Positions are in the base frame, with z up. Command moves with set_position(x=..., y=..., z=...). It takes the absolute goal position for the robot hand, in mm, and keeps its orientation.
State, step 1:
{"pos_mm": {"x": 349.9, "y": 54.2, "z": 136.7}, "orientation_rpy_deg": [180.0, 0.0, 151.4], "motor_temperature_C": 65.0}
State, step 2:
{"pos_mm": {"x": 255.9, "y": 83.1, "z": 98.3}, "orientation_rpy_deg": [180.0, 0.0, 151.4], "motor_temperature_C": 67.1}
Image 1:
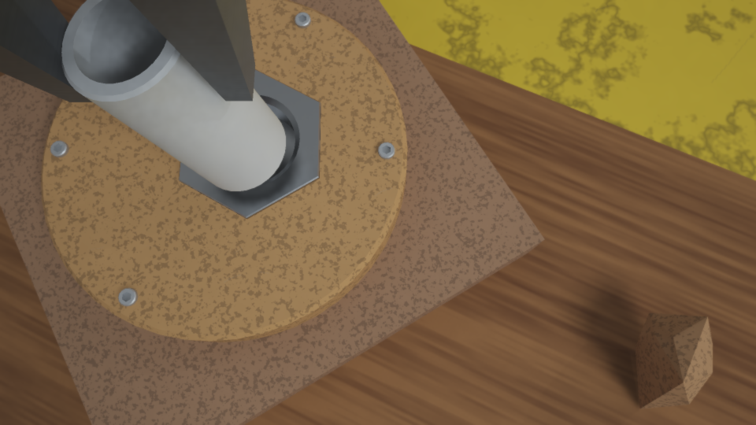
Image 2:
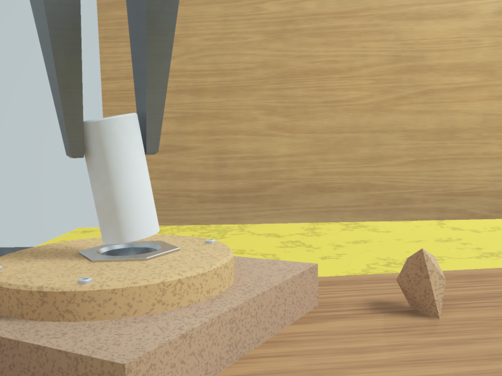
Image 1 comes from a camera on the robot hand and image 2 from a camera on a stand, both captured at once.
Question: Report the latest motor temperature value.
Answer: 67.1 C

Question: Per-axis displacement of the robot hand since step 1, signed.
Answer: {"x": -94.0, "y": 28.9, "z": -38.4}

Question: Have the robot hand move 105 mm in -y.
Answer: set_position(x=255.9, y=-21.9, z=98.3)
